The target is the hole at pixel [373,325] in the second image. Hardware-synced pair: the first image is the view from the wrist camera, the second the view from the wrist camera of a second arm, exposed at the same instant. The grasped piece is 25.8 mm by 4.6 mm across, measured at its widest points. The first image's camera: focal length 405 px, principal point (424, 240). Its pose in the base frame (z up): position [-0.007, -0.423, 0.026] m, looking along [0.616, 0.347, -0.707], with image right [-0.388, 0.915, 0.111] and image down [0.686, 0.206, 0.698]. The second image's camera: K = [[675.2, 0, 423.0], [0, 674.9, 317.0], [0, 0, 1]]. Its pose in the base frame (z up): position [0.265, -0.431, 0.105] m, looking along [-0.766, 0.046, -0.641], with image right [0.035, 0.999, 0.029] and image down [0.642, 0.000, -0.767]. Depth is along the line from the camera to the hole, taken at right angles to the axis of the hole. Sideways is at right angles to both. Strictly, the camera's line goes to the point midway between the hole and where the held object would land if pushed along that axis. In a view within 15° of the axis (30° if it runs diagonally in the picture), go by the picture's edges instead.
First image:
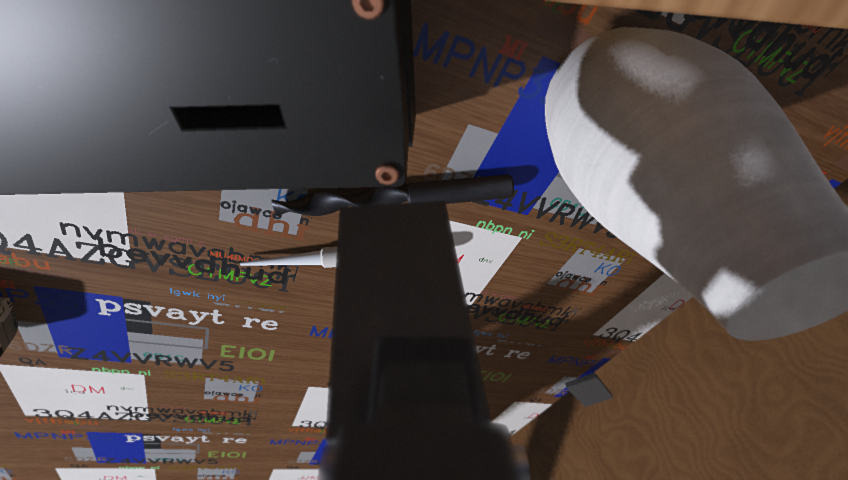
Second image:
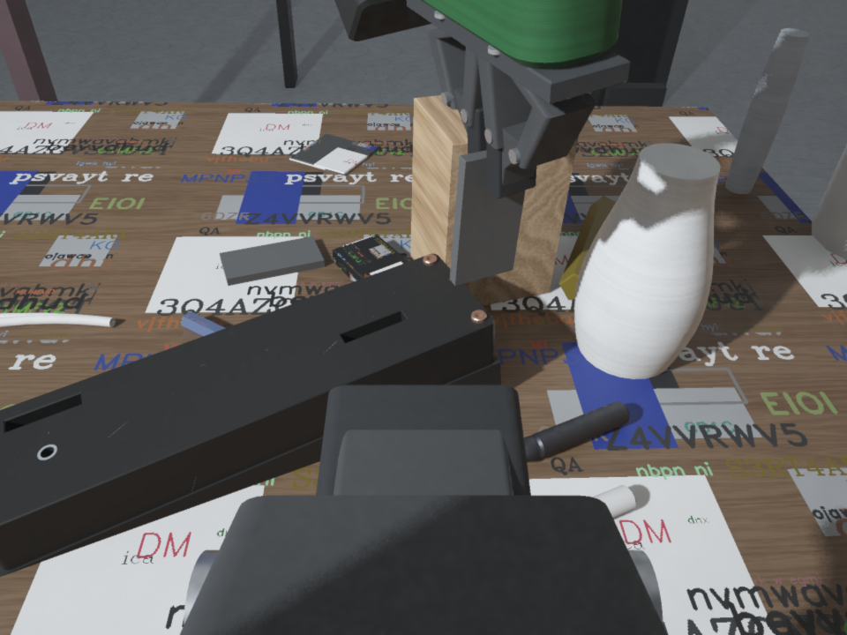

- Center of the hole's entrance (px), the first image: (229, 118)
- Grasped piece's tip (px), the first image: (393, 210)
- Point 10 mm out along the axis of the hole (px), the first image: (215, 138)
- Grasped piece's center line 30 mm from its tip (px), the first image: (400, 312)
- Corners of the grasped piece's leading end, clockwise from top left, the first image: (339, 206), (445, 199), (444, 213), (342, 220)
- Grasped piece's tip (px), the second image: (481, 274)
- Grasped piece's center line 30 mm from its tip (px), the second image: (489, 209)
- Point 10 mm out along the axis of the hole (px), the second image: (370, 307)
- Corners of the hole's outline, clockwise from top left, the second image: (340, 333), (400, 310), (406, 318), (345, 342)
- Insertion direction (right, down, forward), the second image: [0.07, 0.73, 0.68]
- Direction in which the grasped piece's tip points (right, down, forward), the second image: [-0.04, 0.74, 0.67]
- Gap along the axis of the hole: 20 mm
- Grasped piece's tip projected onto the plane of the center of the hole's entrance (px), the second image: (482, 312)
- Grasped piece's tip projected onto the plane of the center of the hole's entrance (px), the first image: (397, 164)

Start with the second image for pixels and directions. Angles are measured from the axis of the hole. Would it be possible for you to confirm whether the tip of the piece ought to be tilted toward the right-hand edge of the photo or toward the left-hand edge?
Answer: It ought to be tilted toward the right-hand edge.

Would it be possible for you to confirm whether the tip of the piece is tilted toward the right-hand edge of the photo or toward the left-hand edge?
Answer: It is tilted toward the left-hand edge.

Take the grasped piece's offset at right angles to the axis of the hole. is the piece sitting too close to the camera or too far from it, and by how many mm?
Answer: too far from the camera, 3 mm

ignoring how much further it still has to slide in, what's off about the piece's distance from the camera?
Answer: it's too far

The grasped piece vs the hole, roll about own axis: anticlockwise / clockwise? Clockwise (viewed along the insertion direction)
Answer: Clockwise

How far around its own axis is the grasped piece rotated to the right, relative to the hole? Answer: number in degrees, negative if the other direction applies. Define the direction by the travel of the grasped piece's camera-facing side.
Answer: -2

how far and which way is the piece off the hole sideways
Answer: 45 mm right

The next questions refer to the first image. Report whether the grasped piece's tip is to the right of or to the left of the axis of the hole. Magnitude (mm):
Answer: Right, 45 mm
